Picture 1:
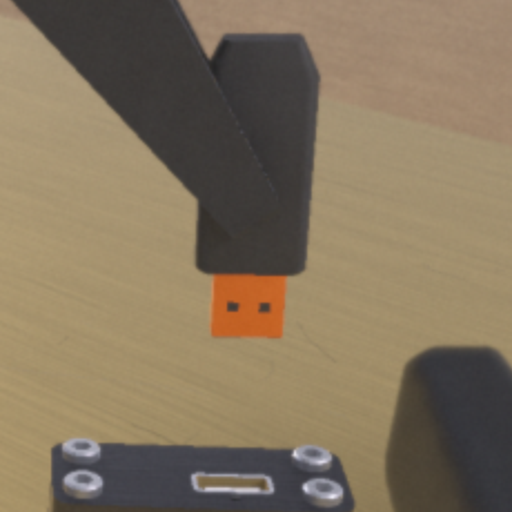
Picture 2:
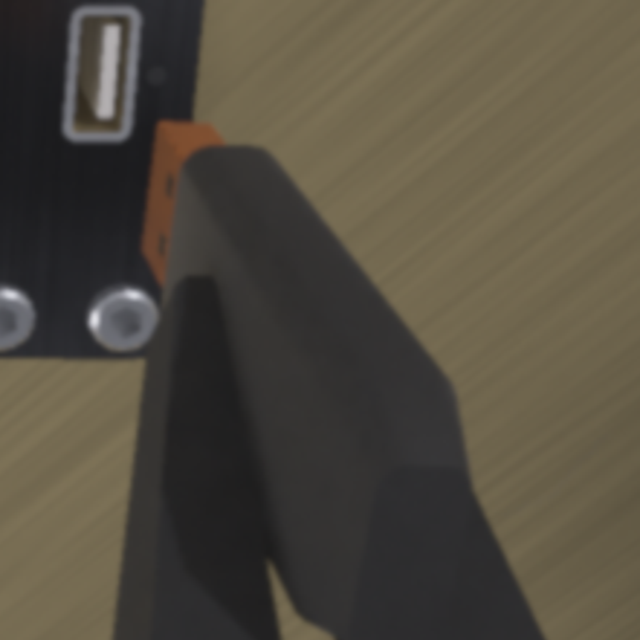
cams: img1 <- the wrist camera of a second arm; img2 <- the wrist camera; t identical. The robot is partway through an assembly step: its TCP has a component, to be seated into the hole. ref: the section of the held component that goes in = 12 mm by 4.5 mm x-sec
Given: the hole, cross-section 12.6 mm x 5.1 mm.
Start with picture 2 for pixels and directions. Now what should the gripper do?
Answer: It's lined up and straight, so push it straight in.
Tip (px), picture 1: (245, 332)
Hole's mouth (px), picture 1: (232, 483)
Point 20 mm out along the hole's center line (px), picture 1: (241, 382)
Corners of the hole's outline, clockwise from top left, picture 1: (195, 475), (266, 477), (269, 491), (198, 489)
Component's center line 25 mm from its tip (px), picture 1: (254, 194)
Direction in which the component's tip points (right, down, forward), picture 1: [0.02, 0.91, 0.41]
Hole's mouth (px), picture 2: (101, 74)
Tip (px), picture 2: (176, 187)
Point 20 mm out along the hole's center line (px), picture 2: (149, 146)
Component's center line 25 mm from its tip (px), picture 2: (266, 332)
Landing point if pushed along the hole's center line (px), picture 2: (101, 75)
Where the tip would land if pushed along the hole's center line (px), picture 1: (232, 483)
